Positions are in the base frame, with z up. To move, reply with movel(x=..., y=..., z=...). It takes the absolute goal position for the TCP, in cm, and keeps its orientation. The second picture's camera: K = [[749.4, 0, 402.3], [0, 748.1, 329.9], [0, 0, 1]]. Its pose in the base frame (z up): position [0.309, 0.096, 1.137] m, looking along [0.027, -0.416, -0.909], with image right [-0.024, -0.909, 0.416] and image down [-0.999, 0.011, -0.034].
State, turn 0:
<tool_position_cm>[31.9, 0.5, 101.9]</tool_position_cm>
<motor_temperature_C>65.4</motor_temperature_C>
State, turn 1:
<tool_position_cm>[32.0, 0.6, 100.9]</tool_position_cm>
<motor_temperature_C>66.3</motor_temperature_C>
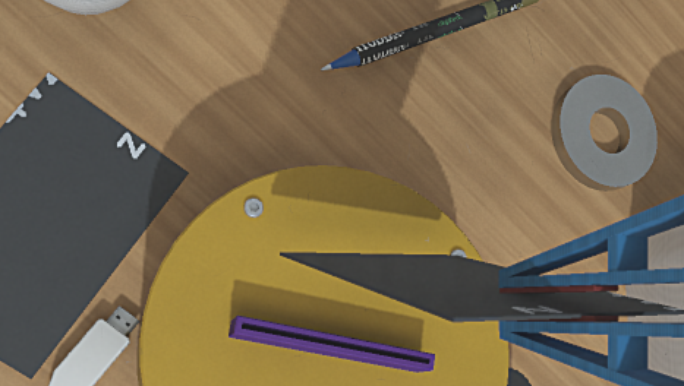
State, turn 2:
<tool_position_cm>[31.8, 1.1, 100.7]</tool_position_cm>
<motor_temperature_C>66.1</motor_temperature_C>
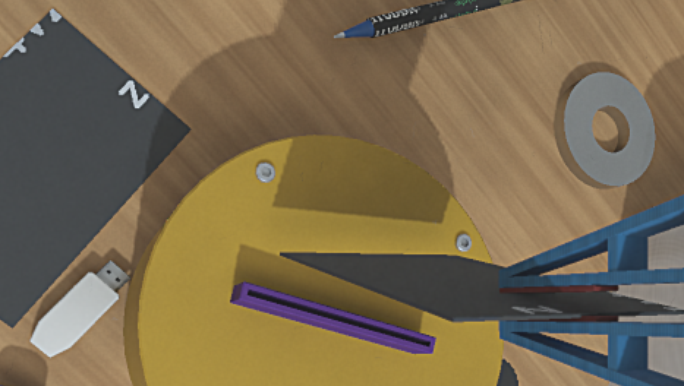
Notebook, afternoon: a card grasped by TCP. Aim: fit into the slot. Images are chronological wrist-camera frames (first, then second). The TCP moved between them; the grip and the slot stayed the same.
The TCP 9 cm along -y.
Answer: movel(x=31.8, y=-7.9, z=100.7)
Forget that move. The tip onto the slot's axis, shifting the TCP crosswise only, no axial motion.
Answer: movel(x=30.0, y=1.9, z=100.7)
